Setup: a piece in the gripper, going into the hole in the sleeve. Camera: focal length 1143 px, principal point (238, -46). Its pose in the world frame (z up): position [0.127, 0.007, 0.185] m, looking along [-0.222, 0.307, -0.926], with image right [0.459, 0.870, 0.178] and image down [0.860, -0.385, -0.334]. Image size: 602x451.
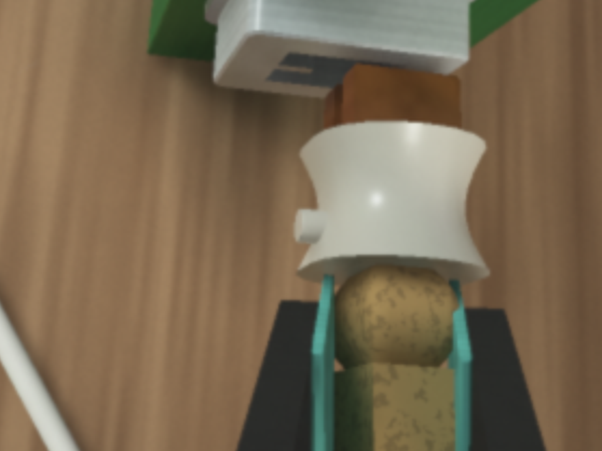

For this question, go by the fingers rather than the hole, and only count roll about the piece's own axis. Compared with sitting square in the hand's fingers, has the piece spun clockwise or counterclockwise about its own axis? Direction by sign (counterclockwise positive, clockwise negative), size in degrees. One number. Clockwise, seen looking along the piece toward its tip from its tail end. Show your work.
Across its tip, its midline runs from (341, 79) to (438, 90)
Square in the fingers, that would run from (339, 84) to (441, 85)
So it's rolled about 18° clockwise
Final answer: -18
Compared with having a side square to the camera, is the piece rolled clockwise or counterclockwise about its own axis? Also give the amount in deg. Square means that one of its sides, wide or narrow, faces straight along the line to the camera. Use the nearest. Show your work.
Across its tip, its midline runs from (341, 79) to (438, 90)
Square to the camera, that would run from (339, 84) to (441, 85)
So it's rolled about 18° clockwise
Final answer: clockwise, 18 degrees
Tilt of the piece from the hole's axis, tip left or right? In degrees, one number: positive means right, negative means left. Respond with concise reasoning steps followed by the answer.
Tip at (390, 84)
30 mm back along its center line: (389, 335)
If it were straight, that would be at (383, 336)
The difference has a component of 5.6 px right
At about 8.76 px/mm, that's 5.6 / 8.76 = 0.6 mm
Its tail end leans asin(0.6 / 30) = 1° that way, so its tip points left
Final answer: -1
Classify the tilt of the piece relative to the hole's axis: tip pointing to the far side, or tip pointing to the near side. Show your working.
If it were straight, the piece would be seen about 76° from end-on
It's seen about 72° from end-on
Its tail end leans 76 - 72 = 4° to the near side, so its tip points to the far side
Final answer: far side
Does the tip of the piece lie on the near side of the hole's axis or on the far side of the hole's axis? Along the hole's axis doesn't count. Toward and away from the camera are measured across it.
near side
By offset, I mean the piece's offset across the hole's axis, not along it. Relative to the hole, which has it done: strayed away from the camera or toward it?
toward
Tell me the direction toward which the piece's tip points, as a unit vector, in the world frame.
[-0.85, 0.52, -0.06]
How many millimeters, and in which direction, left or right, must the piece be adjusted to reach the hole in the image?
7.3 mm, left
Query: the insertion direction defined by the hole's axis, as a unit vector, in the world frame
[-0.85, 0.53, 0.00]
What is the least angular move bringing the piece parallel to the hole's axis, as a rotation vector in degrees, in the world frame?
[2, 3, 0]
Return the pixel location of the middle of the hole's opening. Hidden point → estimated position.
(332, 73)
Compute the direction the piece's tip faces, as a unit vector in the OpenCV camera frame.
[0.05, -0.91, 0.41]
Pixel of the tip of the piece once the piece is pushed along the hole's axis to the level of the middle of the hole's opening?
(390, 65)
